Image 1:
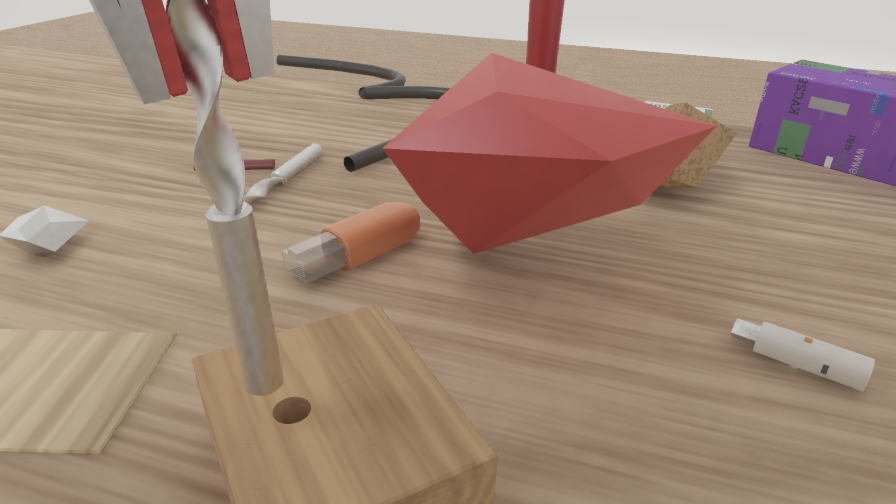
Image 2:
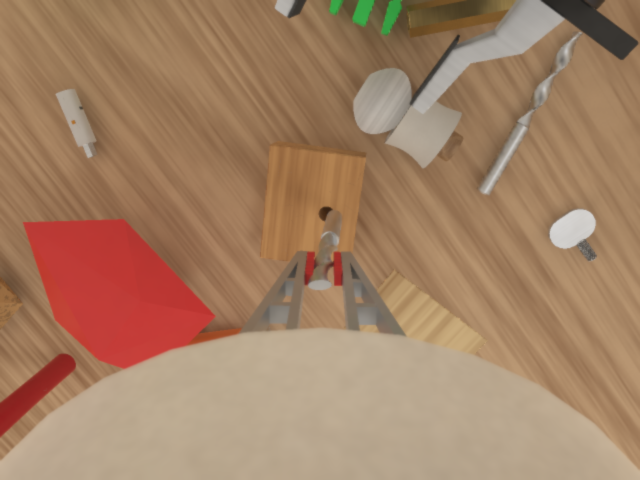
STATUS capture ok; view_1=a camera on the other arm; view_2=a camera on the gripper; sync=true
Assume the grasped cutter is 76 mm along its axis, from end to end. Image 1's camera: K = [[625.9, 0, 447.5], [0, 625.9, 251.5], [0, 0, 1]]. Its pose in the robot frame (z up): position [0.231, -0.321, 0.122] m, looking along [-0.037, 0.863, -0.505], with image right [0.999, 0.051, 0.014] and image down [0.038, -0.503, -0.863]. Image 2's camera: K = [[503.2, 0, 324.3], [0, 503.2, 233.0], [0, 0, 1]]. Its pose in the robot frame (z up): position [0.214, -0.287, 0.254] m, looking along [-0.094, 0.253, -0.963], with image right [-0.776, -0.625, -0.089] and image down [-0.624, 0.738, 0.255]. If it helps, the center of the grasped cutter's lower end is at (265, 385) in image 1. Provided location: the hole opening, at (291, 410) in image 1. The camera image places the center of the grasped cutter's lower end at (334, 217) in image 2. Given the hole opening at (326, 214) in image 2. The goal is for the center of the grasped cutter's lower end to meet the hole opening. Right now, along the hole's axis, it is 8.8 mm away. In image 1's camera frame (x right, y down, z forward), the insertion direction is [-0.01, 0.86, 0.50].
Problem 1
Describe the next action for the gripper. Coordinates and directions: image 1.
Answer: Move the grasped cutter 3.9 mm to the right and 1.8 mm further from the camera. Then slide it straight in.
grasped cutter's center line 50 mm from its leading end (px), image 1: (206, 103)
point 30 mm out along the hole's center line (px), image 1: (271, 273)
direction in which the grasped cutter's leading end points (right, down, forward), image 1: [0.01, 0.87, 0.49]
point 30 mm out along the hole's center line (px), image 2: (319, 230)
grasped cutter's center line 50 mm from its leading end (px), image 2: (326, 254)
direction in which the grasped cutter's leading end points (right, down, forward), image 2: [0.07, -0.28, 0.96]
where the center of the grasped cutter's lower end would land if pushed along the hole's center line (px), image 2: (336, 212)
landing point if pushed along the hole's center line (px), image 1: (271, 421)

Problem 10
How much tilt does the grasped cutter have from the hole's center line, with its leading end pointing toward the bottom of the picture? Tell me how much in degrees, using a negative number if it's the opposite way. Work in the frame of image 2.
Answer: -1
